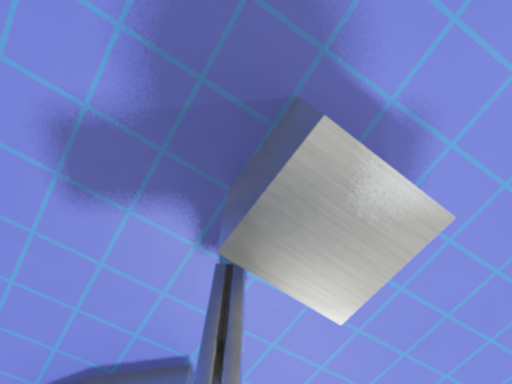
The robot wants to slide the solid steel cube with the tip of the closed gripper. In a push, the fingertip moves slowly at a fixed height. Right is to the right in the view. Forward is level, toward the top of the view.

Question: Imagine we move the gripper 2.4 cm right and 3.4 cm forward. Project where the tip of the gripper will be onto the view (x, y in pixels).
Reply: [286, 217]

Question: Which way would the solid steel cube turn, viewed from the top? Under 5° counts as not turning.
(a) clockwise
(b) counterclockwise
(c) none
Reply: c

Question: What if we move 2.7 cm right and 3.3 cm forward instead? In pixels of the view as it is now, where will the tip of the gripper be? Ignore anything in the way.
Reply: [293, 220]
